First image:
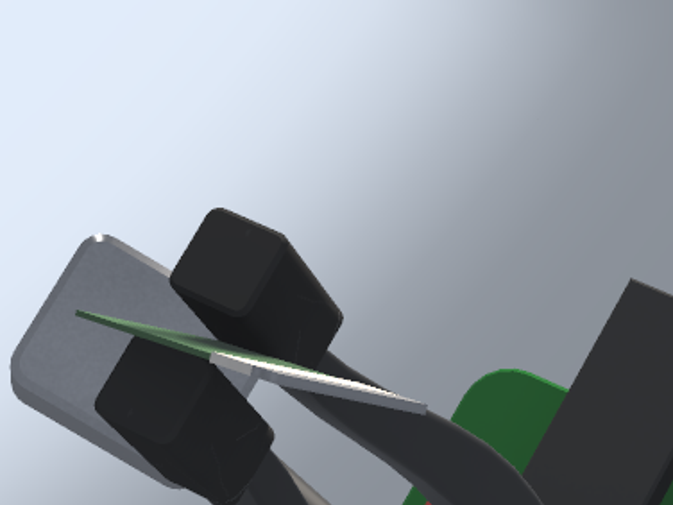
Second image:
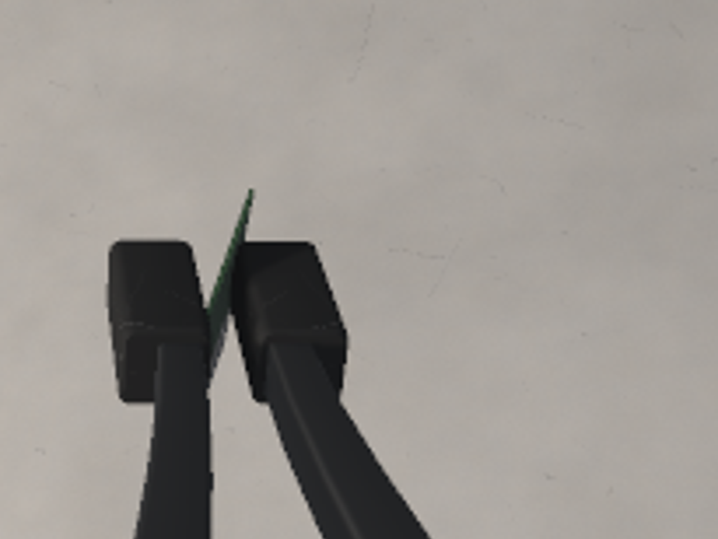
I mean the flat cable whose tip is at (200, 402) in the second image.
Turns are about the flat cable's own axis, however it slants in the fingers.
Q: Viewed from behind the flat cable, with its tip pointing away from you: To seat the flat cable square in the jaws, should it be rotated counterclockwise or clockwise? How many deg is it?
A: 21 degrees counterclockwise
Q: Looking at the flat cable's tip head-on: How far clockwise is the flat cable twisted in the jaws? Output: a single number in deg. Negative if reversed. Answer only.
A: -21
